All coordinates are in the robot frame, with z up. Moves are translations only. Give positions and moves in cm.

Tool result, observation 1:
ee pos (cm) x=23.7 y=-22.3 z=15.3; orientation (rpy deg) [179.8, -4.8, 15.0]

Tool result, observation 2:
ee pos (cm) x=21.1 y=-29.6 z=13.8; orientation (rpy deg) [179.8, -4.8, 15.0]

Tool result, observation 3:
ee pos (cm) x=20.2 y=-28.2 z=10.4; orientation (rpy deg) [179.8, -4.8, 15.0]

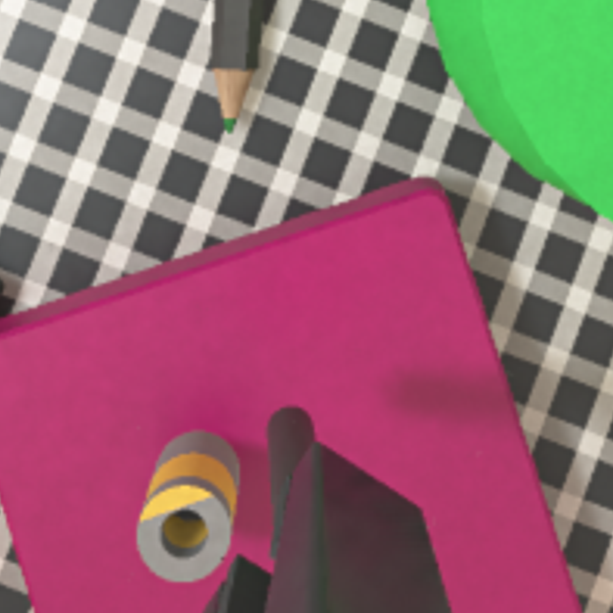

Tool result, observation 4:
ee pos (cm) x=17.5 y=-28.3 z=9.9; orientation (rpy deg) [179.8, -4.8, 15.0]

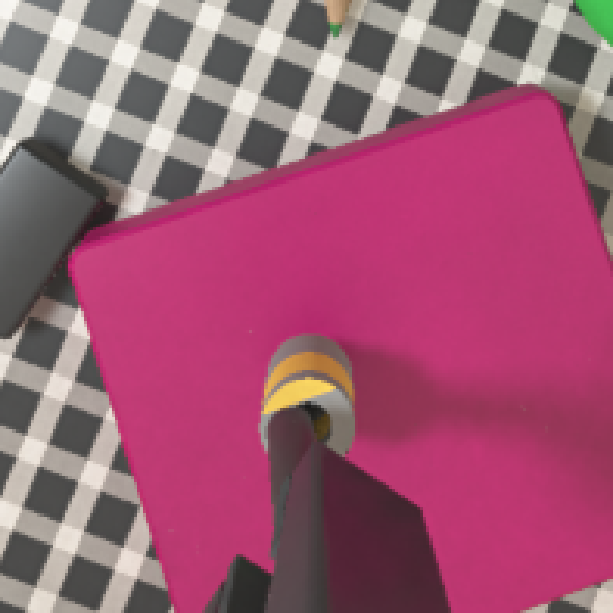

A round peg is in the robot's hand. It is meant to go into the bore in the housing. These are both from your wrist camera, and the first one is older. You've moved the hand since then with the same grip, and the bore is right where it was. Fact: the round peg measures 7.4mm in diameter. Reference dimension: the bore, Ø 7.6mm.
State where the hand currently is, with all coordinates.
x=17.5 y=-28.3 z=9.9
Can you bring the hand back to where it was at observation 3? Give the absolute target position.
x=20.2 y=-28.2 z=10.4
